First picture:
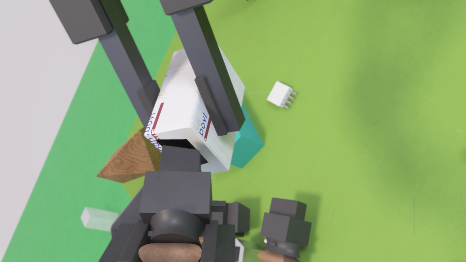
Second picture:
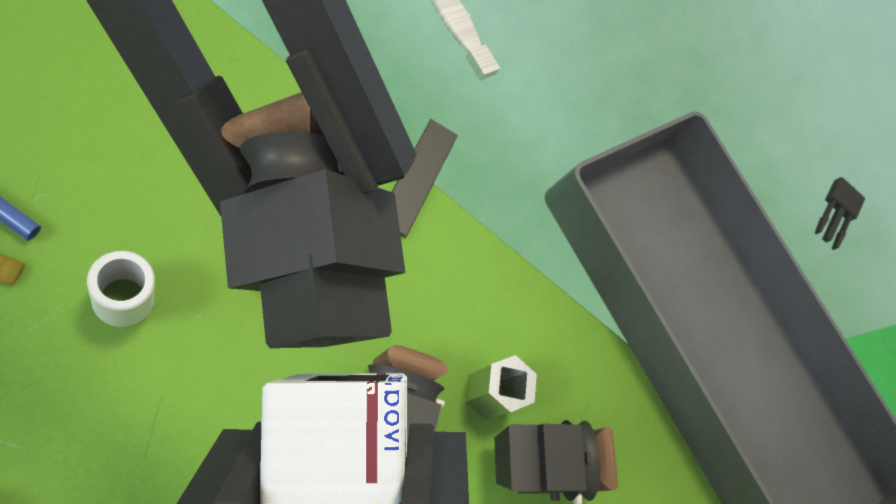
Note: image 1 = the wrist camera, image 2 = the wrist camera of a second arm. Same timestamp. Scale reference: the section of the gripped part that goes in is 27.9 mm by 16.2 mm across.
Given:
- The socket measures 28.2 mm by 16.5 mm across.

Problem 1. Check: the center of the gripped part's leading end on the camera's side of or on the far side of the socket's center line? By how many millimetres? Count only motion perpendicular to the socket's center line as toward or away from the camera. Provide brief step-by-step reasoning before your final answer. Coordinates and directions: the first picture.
The first picture: tip at (183, 161), socket at (184, 153)
The second picture: tip at (327, 342), socket at (349, 378)
Let g be the gap along the axis, d the offset away from the first picture's camera, and s the offset to the right in the first picture
s ≈ 0.8 mm
In the first picture it looks 3.7 mm out along the axis: 0.86 g + 0.51 d = 3.7
In the second picture it looks -4.8 mm across the axis (right is positive): 0.72 d - 0.69 s = -4.8
Solving: g = 7.8 mm, d = -5.9 mm
Answer: camera's side, 5.9 mm
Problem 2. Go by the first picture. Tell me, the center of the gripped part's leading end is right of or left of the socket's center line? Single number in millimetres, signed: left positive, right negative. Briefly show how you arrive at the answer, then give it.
Tip at (183, 161), socket at (184, 153)
Gap along the axis ≈ 7.8 mm
Pushed straight in, it lands at (187, 147)
Its miss has a component of 1.6 px right
Scale that way ≈ 2.05 px/mm
Offset = 1.6 / 2.05 = 0.8 mm
Answer: -0.8
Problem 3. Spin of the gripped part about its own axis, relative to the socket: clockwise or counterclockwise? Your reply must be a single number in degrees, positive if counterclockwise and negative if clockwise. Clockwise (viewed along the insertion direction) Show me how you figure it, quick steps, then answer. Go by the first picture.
Across its tip, its midline runs from (167, 160) to (200, 161)
Matched to the socket, that would run from (170, 165) to (197, 157)
So it's rolled about 28° clockwise
Answer: -28
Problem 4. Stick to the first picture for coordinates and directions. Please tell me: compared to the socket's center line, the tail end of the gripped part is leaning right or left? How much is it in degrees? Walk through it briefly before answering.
Tip at (183, 161)
30 mm back along its center line: (178, 221)
If it were straight, that would be at (167, 220)
The difference has a component of 10.6 px right
At about 2.36 px/mm, that's 10.6 / 2.36 = 4.5 mm
Its tail end leans asin(4.5 / 30) = 9° that way, so its tip points left
Answer: right, 9°
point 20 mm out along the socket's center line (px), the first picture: (174, 188)
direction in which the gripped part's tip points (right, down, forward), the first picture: [0.01, -0.81, 0.58]
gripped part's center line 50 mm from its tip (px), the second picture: (302, 122)
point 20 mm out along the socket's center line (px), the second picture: (350, 286)
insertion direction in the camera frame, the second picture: [0.00, 0.99, -0.11]
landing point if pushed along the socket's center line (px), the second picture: (327, 379)
